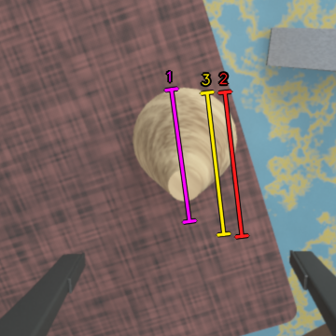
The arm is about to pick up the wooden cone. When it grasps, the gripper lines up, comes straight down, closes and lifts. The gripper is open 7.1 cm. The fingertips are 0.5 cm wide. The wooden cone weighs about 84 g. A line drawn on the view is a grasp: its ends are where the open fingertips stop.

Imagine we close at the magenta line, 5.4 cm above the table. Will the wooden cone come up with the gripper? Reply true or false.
true
